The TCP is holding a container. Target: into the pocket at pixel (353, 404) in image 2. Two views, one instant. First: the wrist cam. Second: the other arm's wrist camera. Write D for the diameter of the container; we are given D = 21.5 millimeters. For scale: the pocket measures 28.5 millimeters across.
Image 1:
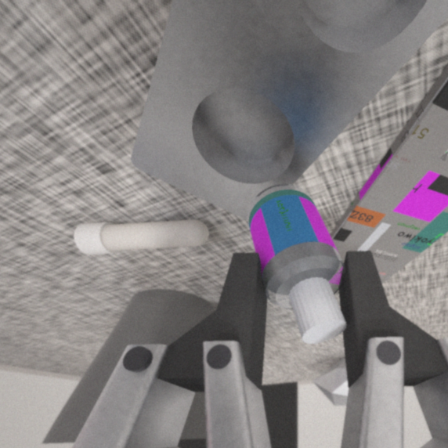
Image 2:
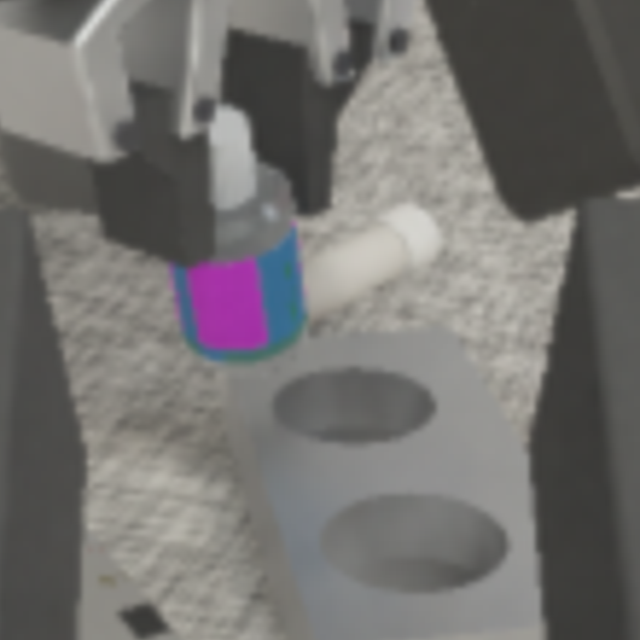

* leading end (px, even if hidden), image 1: (280, 210)
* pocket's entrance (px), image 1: (245, 143)
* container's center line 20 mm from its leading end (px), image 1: (296, 254)
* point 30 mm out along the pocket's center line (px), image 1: (233, 223)
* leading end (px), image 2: (247, 342)
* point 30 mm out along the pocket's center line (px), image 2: (354, 243)
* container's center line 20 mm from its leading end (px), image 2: (233, 251)
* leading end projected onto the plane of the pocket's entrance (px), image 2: (248, 394)
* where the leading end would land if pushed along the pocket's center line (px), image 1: (280, 188)
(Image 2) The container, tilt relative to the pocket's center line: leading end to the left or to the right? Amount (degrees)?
5° right
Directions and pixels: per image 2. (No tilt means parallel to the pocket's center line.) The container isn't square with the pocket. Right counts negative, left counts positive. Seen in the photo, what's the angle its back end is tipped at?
5°
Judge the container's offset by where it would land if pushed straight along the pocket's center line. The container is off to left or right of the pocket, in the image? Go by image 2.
Left
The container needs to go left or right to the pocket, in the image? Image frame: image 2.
Right
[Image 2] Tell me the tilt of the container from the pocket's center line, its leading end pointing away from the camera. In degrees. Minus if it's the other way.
+16
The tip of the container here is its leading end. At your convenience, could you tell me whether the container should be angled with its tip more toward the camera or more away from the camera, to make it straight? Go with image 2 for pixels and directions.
Toward
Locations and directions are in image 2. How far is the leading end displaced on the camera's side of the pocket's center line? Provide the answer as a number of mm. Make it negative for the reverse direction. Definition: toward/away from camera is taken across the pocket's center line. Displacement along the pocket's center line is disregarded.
-4.2
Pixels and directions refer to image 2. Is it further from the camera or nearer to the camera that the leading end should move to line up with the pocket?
nearer
